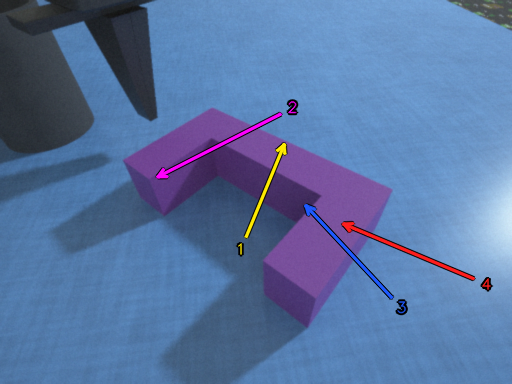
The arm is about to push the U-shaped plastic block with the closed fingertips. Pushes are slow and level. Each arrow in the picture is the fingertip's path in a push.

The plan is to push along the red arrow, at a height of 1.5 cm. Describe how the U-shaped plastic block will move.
It slides along with almost no turn.
